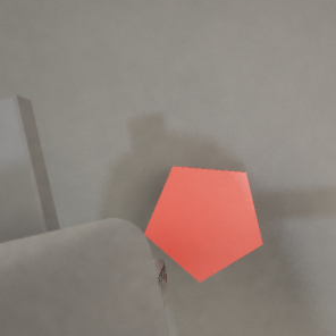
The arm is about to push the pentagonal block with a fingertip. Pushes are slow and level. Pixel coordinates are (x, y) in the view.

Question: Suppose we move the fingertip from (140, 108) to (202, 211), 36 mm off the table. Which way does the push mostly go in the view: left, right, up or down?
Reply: down

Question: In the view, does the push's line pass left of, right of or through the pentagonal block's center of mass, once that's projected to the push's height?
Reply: Through it

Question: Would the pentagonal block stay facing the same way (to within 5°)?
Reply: Yes.
